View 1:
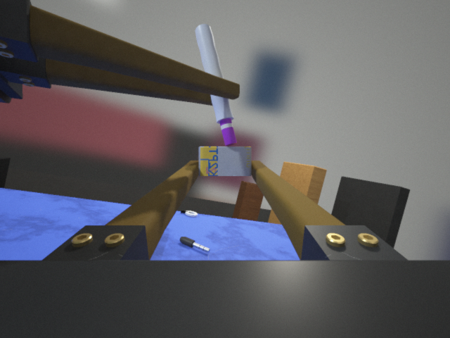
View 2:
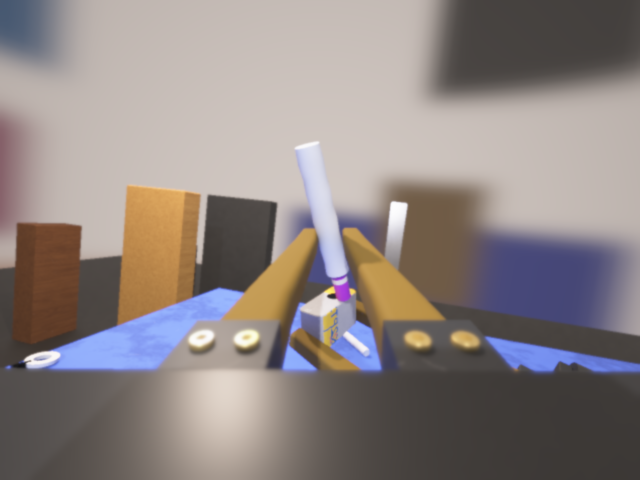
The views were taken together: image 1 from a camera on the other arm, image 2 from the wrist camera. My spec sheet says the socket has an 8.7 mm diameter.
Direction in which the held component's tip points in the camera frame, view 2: [0.23, 0.89, 0.40]
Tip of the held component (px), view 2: (343, 297)
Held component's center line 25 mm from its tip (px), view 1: (222, 110)
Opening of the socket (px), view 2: (334, 296)
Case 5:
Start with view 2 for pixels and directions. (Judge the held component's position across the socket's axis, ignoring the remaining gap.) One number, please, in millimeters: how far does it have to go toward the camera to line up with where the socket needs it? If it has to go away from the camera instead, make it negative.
-4 mm
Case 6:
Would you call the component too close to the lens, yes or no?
Yes
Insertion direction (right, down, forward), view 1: [0.00, 1.00, 0.01]
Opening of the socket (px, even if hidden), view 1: (231, 147)
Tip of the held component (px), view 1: (231, 144)
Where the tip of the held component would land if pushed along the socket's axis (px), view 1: (231, 146)
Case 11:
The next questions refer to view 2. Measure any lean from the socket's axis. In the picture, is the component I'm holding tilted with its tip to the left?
No
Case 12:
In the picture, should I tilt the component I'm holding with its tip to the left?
Yes
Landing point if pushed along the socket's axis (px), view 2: (343, 299)
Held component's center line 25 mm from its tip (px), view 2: (334, 259)
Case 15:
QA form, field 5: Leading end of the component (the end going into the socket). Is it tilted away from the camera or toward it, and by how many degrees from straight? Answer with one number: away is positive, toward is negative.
10°
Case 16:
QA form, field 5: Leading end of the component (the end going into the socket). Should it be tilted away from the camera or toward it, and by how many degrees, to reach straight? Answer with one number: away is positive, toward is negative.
-10°
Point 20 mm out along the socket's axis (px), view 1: (231, 120)
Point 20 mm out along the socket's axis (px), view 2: (332, 263)
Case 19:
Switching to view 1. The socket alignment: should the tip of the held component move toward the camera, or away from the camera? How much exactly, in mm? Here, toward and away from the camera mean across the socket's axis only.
Away, 7 mm
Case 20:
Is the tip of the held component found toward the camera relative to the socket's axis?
Yes
